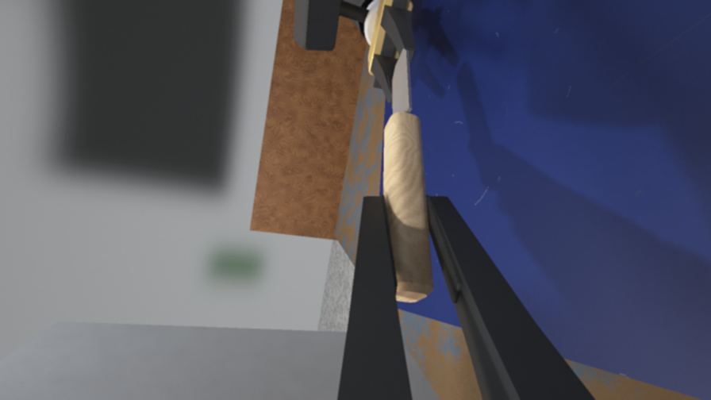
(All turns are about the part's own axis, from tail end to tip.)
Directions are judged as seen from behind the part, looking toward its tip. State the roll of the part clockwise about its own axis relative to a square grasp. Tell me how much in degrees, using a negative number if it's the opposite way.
16
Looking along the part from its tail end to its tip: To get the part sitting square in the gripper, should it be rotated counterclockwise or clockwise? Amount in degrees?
16° counterclockwise
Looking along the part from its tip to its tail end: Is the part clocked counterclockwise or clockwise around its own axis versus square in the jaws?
Counterclockwise
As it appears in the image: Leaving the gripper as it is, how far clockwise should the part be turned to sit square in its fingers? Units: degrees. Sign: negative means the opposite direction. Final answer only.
-16
